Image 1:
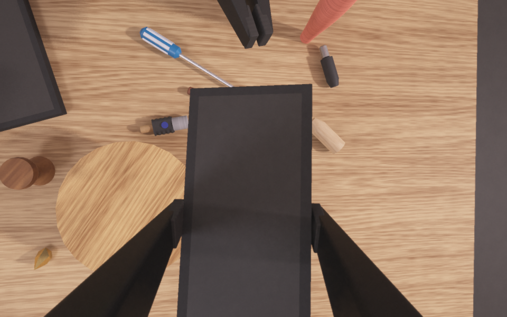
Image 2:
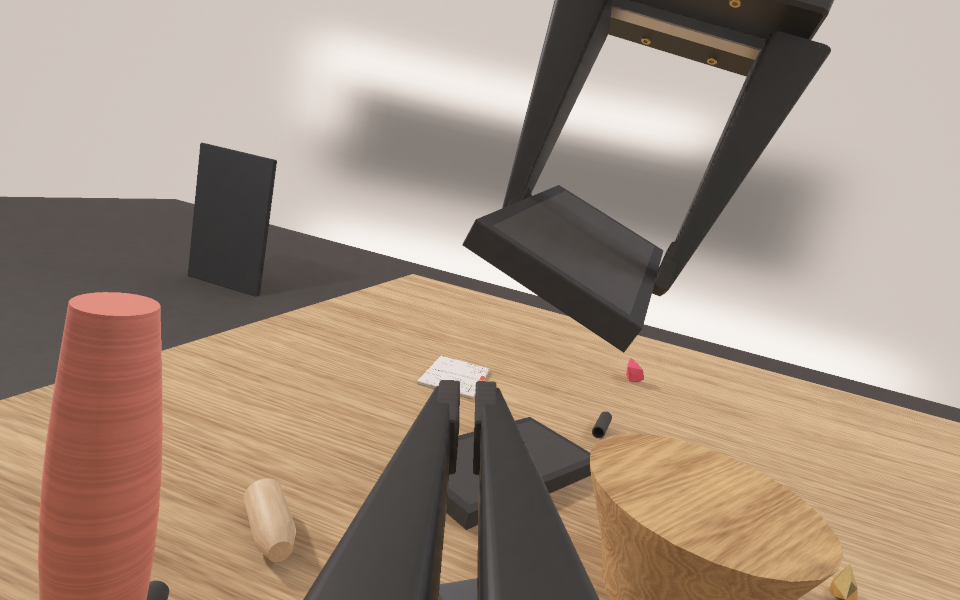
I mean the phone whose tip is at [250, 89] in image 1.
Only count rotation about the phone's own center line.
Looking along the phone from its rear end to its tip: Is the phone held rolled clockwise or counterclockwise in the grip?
Counterclockwise
